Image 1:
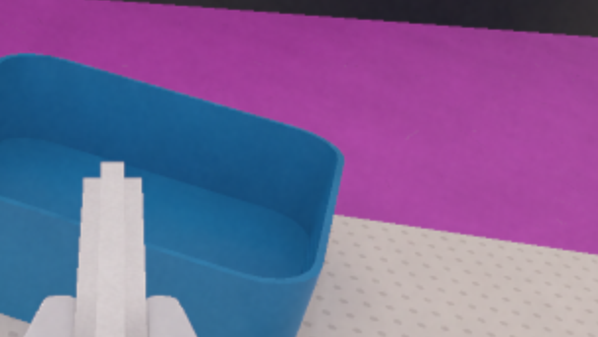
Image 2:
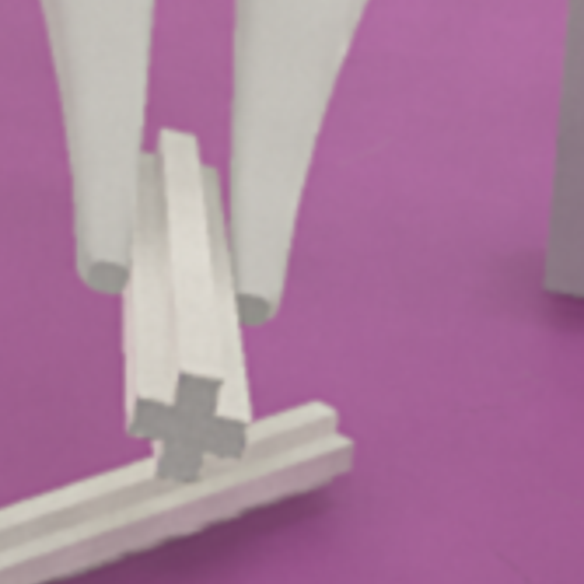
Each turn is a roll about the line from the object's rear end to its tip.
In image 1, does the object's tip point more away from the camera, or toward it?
Away

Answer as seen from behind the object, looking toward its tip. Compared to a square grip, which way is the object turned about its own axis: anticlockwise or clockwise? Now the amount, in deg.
0°

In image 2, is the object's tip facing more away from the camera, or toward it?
Toward
